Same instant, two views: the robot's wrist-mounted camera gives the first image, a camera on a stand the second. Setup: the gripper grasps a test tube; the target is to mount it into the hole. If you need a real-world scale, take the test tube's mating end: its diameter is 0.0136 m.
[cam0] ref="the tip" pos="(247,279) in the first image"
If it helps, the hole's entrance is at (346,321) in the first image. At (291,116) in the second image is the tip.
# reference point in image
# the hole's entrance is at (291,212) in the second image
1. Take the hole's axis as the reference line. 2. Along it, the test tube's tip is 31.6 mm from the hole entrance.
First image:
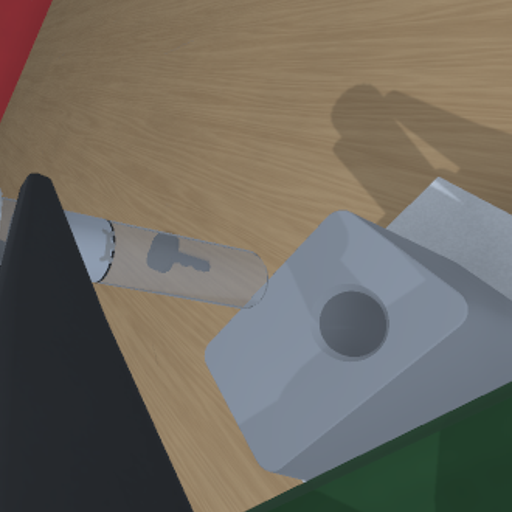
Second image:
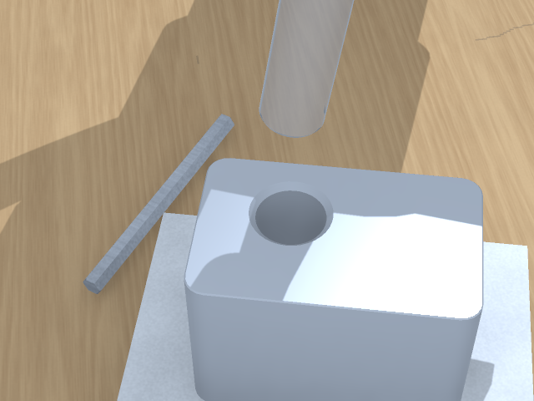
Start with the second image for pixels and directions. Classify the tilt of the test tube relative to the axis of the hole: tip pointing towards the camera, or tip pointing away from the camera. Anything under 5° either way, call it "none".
none
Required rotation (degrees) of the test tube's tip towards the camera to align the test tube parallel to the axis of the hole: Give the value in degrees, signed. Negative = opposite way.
-1
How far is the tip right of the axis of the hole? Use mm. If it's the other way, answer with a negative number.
0
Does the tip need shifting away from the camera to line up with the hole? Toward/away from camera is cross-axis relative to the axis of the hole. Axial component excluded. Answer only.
yes
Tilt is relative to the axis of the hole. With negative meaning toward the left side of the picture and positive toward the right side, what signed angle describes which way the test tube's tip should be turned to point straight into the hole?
+9°
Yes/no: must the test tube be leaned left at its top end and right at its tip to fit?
yes
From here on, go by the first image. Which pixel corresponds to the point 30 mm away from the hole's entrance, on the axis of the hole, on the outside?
(255,286)
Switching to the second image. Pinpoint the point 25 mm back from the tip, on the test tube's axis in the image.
(312,20)
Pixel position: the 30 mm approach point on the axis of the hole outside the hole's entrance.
(292,117)
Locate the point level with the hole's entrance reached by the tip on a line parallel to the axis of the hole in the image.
(289,217)
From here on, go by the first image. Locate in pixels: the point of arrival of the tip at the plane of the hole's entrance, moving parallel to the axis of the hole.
(343,317)
